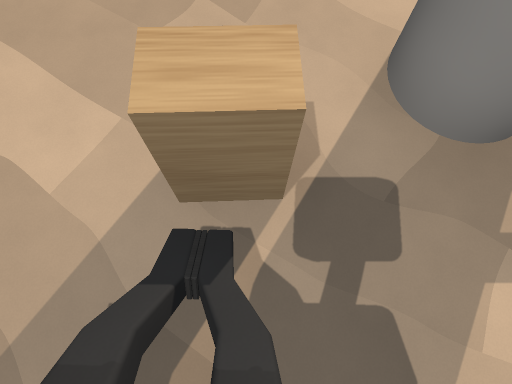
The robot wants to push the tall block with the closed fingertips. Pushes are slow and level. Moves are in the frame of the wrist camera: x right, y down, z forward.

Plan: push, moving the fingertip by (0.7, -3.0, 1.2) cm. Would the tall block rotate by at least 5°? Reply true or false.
false

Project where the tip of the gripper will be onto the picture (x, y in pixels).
(225, 164)

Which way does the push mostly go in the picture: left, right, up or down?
up

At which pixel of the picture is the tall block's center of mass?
(226, 131)

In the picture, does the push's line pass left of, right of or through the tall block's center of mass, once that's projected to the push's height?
Through it

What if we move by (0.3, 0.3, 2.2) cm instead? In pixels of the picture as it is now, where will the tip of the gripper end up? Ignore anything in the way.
(216, 240)

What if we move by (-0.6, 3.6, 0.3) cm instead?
(188, 329)

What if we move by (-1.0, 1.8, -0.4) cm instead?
(175, 289)

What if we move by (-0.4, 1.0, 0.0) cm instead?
(192, 266)
